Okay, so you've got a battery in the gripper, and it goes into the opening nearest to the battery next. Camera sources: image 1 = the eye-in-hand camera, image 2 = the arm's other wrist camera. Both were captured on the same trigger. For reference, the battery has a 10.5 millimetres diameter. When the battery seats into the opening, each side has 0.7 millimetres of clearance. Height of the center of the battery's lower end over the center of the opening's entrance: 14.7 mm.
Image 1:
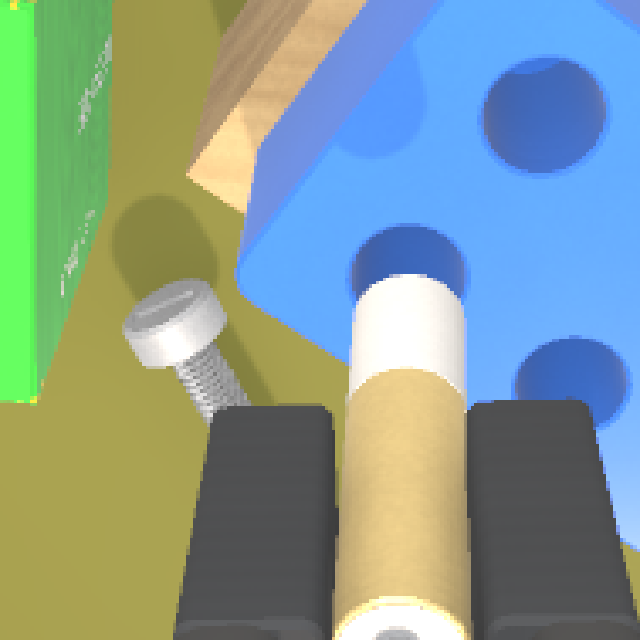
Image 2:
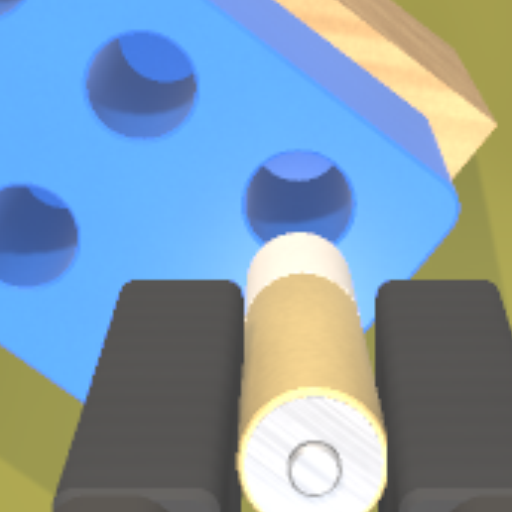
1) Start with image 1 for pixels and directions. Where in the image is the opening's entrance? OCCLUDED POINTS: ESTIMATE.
(408, 279)

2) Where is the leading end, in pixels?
(408, 319)

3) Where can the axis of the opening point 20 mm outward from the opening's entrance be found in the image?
(409, 377)

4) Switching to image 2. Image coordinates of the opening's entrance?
(298, 205)

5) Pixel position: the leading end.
(298, 282)

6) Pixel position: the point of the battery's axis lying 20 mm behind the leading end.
(304, 348)

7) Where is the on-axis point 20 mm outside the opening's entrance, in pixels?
(299, 271)

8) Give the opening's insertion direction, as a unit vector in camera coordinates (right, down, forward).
[-0.01, -0.19, 0.98]

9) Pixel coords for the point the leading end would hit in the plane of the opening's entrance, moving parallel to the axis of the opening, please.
(298, 233)

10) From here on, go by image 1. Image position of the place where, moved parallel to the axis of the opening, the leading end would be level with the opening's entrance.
(408, 250)

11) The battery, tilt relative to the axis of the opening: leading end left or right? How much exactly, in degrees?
1° right

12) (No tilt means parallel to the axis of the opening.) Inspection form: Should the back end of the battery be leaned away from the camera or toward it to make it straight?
The back end should be leaned 6° toward the camera.

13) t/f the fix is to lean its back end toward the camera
true

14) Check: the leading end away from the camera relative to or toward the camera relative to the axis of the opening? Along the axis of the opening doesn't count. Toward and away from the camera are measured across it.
toward

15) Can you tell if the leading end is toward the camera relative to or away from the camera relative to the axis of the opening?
toward
